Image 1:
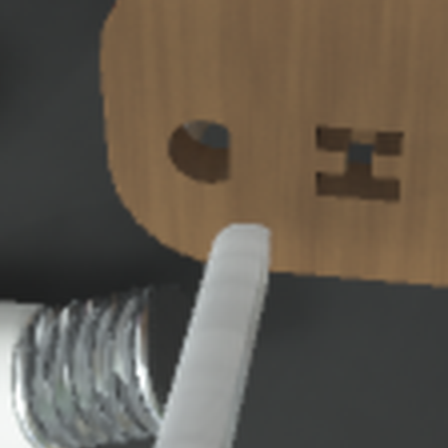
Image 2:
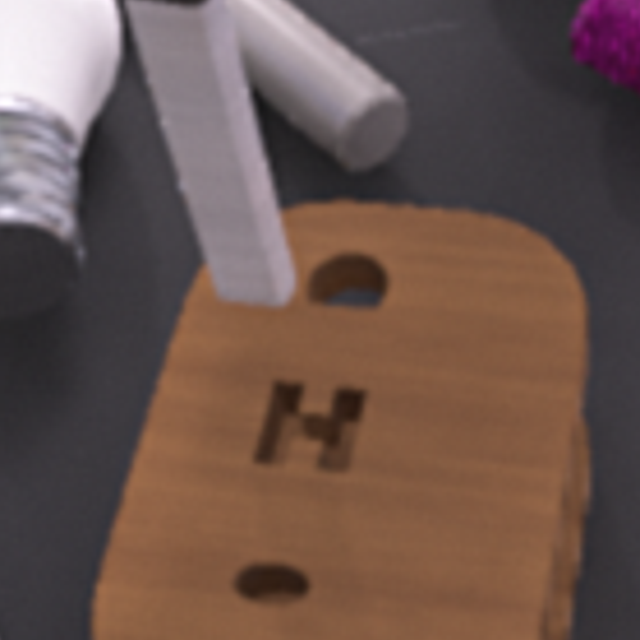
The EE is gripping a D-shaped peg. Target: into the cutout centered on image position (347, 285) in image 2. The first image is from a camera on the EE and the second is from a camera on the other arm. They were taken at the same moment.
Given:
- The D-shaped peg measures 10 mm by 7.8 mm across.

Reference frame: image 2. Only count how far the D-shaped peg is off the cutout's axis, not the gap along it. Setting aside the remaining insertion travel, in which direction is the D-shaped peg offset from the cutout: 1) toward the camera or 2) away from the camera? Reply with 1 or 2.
1
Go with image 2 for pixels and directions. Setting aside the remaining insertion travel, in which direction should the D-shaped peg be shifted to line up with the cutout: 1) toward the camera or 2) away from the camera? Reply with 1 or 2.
2
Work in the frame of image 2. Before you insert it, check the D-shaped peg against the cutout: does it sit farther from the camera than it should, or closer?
Closer
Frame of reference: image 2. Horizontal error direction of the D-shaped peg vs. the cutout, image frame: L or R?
L
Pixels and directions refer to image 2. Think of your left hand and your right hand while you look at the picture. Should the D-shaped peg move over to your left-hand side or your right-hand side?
It should move over to the right-hand side.
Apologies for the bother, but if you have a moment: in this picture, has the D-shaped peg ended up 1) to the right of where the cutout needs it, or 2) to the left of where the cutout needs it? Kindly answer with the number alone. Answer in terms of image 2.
2
